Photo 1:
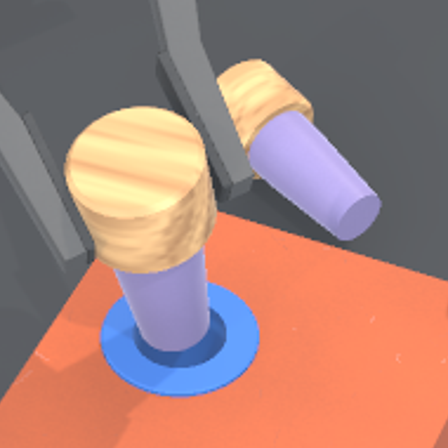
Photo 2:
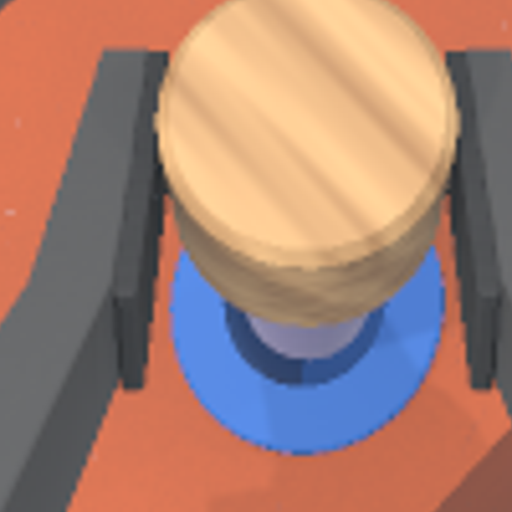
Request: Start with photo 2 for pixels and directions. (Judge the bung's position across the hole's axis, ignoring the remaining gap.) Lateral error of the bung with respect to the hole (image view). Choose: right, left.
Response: Right

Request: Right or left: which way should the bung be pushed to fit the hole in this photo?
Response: It should be pushed to the left.

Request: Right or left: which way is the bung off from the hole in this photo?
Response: It's off to the right.

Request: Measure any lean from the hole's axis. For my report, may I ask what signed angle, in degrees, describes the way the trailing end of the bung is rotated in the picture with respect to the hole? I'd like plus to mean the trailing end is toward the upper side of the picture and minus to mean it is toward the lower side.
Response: +4°

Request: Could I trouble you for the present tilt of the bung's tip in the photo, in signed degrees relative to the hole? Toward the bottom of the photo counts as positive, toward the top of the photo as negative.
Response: +4°

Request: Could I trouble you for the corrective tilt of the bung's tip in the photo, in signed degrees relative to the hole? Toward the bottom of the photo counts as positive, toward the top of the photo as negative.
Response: -4°

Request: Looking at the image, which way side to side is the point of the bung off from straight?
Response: Left

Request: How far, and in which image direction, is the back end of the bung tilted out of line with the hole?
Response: 10° to the right

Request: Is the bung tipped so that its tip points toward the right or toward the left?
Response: Its tip points toward the left.
